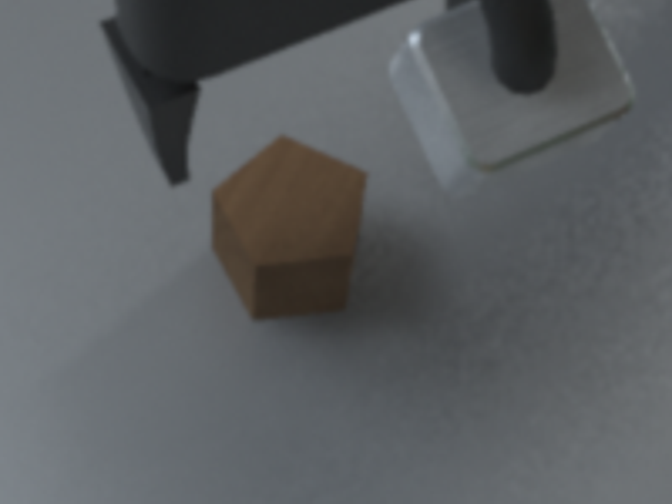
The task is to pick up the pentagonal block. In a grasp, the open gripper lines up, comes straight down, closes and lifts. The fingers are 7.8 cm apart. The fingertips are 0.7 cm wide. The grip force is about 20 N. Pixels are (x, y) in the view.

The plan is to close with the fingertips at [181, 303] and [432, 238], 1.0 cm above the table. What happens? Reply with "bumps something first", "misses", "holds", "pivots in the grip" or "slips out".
holds
